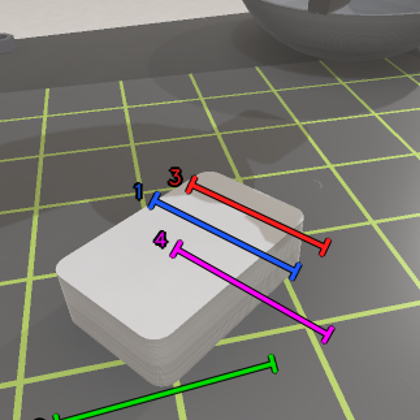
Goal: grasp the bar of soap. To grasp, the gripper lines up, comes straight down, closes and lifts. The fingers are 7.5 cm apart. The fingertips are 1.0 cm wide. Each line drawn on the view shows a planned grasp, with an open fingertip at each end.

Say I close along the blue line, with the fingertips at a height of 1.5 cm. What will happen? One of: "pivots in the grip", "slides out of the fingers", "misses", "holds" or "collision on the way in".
holds
